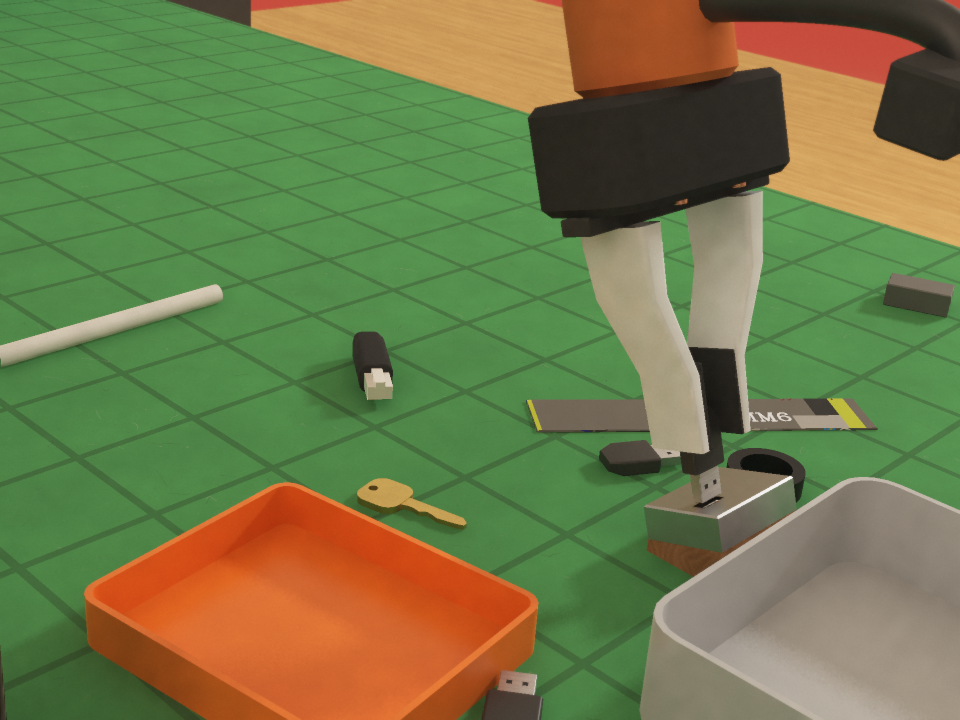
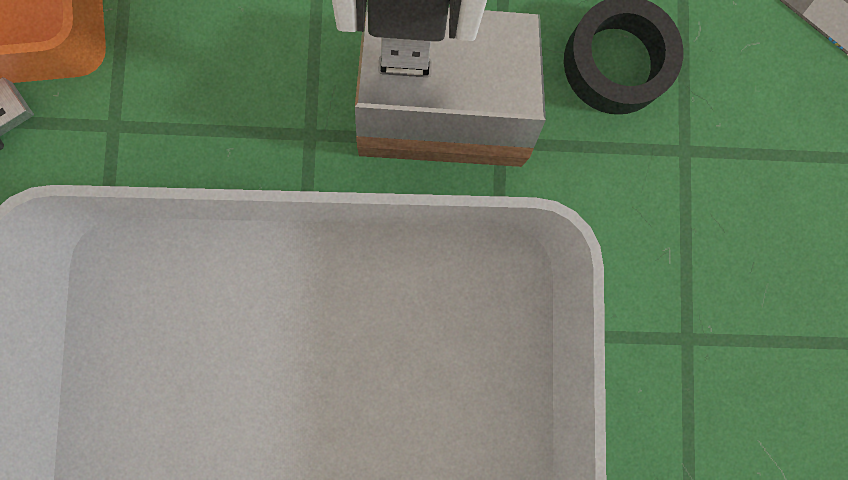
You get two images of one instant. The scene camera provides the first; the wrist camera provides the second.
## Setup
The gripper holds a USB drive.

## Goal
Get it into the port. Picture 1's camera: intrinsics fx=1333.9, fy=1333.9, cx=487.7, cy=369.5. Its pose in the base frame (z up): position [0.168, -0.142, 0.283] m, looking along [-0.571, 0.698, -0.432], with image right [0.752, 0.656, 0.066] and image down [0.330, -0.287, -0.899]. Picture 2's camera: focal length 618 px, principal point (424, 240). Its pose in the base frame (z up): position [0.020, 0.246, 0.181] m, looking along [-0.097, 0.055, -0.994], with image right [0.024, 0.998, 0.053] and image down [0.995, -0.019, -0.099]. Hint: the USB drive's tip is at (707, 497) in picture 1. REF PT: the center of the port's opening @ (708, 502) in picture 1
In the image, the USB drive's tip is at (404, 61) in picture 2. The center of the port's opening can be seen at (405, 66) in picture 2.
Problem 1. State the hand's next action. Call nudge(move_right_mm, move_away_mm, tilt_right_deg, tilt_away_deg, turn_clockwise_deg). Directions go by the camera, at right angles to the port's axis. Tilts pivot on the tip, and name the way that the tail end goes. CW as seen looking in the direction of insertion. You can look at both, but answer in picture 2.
nudge(0.1, 0.0, 0, 0, 0)
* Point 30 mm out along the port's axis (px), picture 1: (698, 426)
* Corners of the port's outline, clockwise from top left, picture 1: (692, 506), (712, 495), (723, 497), (703, 508)
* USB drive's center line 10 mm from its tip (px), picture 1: (704, 472)
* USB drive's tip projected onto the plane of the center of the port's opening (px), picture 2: (404, 66)
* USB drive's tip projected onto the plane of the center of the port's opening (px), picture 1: (708, 502)
